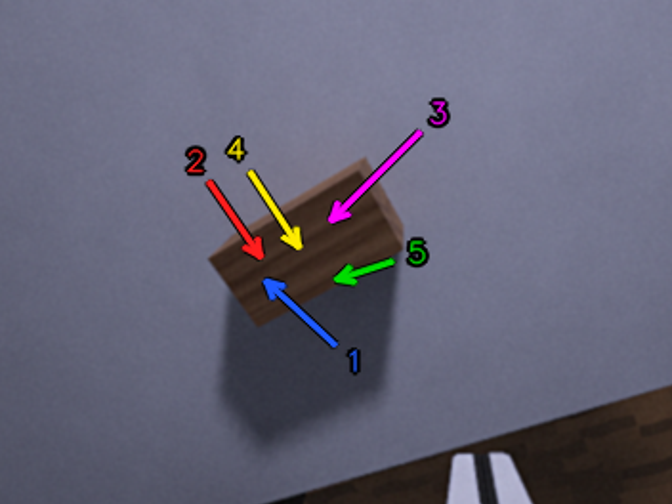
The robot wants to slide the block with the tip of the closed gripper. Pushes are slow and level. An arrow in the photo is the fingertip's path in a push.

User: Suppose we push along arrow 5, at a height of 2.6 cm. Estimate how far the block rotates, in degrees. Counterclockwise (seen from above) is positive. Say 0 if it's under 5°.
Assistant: 0
